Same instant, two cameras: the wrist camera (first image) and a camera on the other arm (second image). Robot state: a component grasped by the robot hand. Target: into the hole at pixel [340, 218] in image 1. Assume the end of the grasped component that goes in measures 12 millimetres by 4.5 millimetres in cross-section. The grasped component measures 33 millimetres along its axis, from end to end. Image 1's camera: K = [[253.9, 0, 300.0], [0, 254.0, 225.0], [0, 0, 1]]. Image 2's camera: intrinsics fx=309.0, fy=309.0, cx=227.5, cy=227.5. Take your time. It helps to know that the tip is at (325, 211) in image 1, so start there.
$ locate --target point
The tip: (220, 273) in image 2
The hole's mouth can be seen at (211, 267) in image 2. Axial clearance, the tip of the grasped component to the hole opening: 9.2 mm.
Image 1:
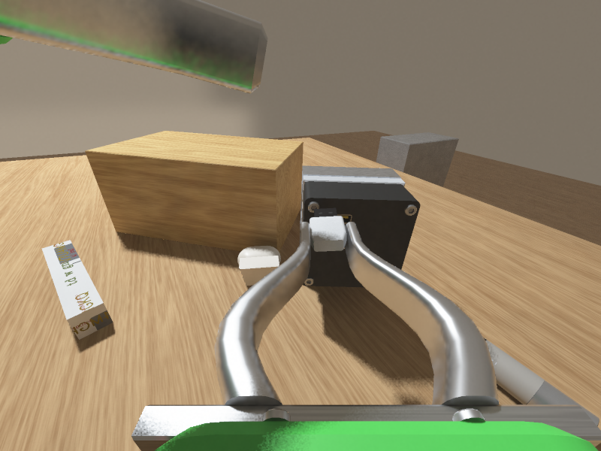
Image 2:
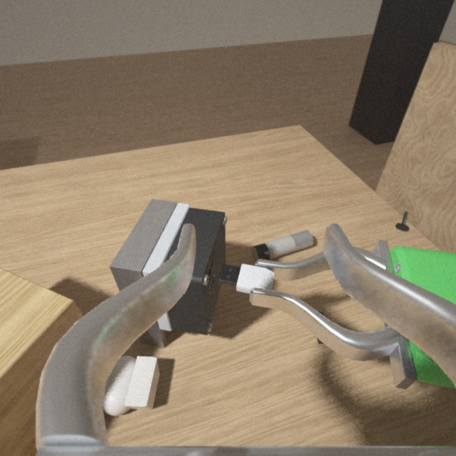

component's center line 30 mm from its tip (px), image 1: (328, 242)
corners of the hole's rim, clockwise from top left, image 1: (330, 214), (351, 215), (350, 222), (329, 222)
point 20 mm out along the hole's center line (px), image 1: (345, 236)
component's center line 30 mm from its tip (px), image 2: (268, 282)
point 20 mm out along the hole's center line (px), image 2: (240, 272)
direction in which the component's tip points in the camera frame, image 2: [-0.97, -0.16, 0.18]
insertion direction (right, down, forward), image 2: [-0.98, -0.14, 0.15]
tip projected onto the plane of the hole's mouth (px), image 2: (206, 271)
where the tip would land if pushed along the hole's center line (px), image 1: (323, 204)

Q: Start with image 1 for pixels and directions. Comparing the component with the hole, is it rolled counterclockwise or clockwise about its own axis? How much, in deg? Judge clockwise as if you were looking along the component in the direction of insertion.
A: counterclockwise, 6 degrees

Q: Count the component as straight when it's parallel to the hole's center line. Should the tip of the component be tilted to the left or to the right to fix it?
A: The tip should be tilted to the left.

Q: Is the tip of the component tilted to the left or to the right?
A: The tip is tilted to the right.

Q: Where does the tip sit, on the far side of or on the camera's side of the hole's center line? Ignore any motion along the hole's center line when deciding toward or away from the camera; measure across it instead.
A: camera's side

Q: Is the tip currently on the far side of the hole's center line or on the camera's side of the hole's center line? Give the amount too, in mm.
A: camera's side, 11.8 mm

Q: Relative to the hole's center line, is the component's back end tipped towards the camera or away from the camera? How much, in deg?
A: towards, 1 degree

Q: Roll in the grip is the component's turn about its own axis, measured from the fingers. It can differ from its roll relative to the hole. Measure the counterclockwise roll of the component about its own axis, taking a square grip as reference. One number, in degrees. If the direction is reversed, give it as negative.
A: 5
